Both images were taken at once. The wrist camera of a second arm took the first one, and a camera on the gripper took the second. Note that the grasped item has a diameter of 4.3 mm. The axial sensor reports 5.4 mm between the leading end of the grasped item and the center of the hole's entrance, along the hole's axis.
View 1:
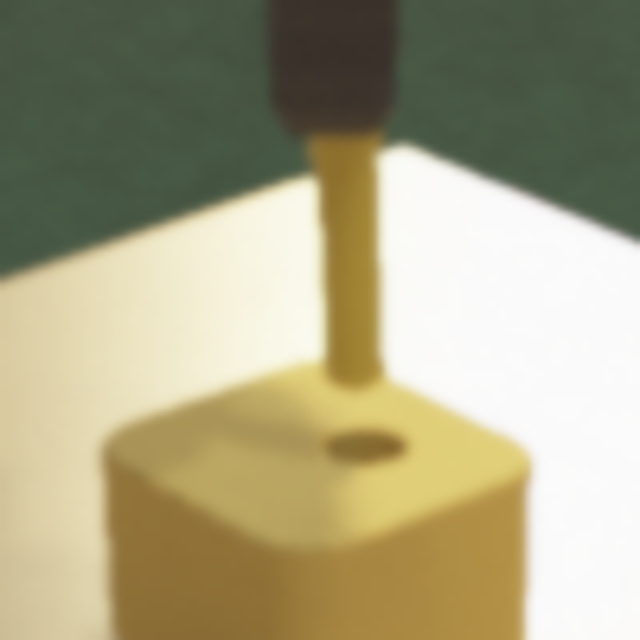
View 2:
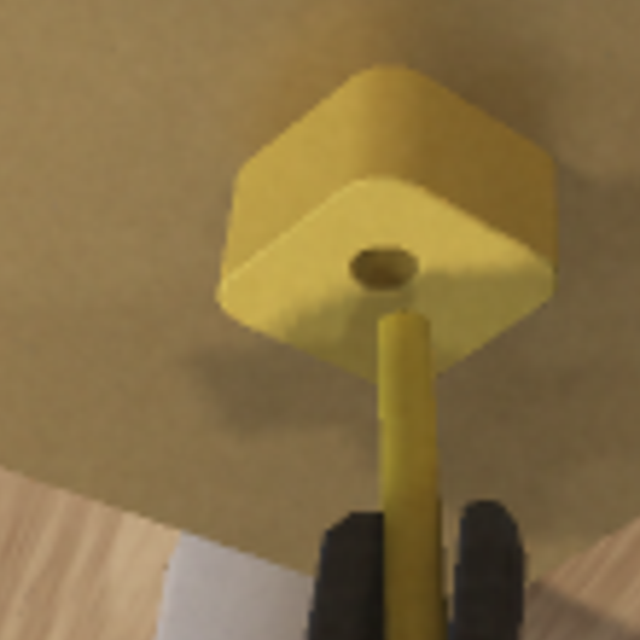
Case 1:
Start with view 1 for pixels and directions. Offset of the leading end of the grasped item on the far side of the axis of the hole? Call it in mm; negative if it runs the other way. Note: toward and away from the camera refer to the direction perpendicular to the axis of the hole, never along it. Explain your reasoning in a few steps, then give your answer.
View 1: leading end at x=355, y=380, hole at x=365, y=445
View 2: leading end at x=403, y=321, hole at x=385, y=269
Let g be the gap along the axis, d the offset away from view 1's camera, and s the offset to the right in view 1
s ≈ -0.6 mm
In view 1 it looks 4.1 mm out along the axis: 0.9 g + 0.43 d = 4.1
In view 2 it looks 1.8 mm across the axis (right is positive): -0.98 d - 0.21 s = 1.8
Solving: g = 5.4 mm, d = -1.7 mm
Answer: -1.7
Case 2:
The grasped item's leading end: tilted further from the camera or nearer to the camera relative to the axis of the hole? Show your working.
Leading end at x=355, y=380
10 mm back along its center line: x=350, y=237
If it were straight, that would be at x=355, y=232
The difference has a component of 4.5 px nearer to the camera
At about 6.24 px/mm, that's 4.5 / 6.24 = 0.7 mm
Its tail end leans asin(0.7 / 10) = 4° that way, so its leading end points further from the camera
Answer: further
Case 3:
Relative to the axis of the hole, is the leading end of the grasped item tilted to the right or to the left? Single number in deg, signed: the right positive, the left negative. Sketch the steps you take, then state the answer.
Leading end at x=355, y=380
10 mm back along its center line: x=350, y=237
If it were straight, that would be at x=355, y=232
The difference has a component of 5.0 px to the left
At about 15.93 px/mm, that's 5.0 / 15.93 = 0.3 mm
Its tail end leans asin(0.3 / 10) = 2° that way, so its leading end points to the right
Answer: +2
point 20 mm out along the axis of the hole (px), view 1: x=364, y=151
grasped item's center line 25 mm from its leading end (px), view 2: x=415, y=593
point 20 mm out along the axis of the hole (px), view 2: x=371, y=468
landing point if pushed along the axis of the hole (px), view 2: x=406, y=271
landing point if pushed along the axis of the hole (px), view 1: x=356, y=457
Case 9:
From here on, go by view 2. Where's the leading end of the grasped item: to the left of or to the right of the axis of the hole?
right
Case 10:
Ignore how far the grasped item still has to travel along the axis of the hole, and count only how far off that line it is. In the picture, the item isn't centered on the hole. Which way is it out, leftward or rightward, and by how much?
Rightward, 1.8 mm
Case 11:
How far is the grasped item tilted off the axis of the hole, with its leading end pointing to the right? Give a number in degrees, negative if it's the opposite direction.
-4
